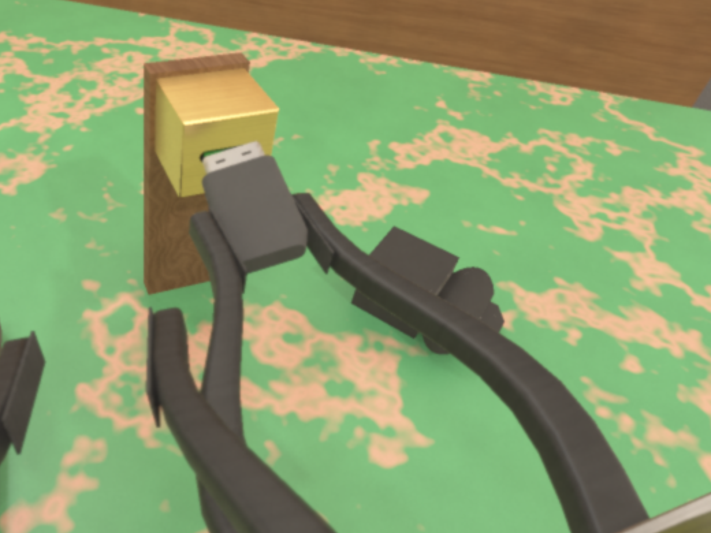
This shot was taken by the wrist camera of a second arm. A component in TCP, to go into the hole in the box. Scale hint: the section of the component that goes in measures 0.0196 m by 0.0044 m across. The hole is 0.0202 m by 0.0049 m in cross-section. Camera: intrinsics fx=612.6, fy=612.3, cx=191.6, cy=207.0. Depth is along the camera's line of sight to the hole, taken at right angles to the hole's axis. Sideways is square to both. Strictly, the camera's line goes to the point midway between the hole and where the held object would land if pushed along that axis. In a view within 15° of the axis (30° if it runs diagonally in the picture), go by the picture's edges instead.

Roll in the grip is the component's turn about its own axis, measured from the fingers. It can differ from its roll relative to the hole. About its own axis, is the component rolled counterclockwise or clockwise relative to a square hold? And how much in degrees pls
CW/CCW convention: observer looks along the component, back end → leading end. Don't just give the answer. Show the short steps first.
Across its leading end, its midline runs from (203, 162) to (259, 144)
Square in the fingers, that would run from (202, 155) to (259, 151)
So it's rolled about 18° counterclockwise
So: Counterclockwise, 18°
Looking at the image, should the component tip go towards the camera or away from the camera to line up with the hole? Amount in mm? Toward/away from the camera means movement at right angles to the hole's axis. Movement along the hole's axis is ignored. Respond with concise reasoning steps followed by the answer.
Leading end at (231, 153), hole at (226, 153)
Gap along the axis ≈ 10.1 mm
Pushed straight in, it lands at (220, 137)
Its miss has a component of 17.1 px towards the camera
Scale that way ≈ 2.21 px/mm
Offset = 17.1 / 2.21 = 7.7 mm
So: Away, 7.7 mm
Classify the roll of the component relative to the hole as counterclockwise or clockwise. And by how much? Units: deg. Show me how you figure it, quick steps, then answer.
Across its leading end, its midline runs from (203, 162) to (259, 144)
Matched to the hole, that would run from (202, 155) to (259, 151)
So it's rolled about 17° counterclockwise
So: Counterclockwise, 17°
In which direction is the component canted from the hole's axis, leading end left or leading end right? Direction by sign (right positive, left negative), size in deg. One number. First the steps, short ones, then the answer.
Leading end at (231, 153)
30 mm back along its center line: (256, 218)
If it were straight, that would be at (270, 211)
The difference has a component of 15.9 px left
At about 3.45 px/mm, that's 15.9 / 3.45 = 4.6 mm
Its back end leans asin(4.6 / 30) = 9° that way, so its leading end points right
So: 9
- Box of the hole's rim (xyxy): [199, 143, 253, 163]
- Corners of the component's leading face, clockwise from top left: (201, 157), (258, 139), (260, 149), (204, 167)
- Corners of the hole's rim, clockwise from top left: (199, 151), (253, 143), (252, 154), (199, 163)
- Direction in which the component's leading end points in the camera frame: [-0.20, -0.69, 0.69]
